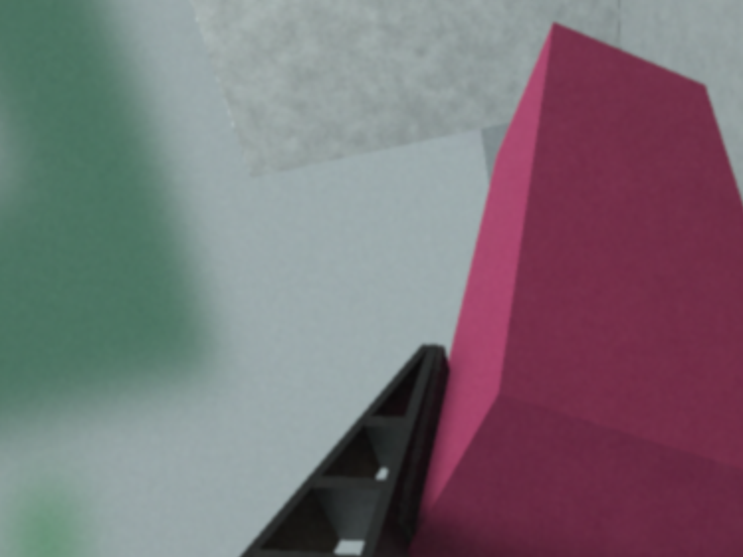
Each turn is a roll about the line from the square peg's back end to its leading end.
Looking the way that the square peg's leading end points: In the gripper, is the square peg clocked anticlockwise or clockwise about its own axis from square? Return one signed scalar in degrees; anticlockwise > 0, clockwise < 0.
-24

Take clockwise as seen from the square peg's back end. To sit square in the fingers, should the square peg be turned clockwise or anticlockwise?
Anticlockwise
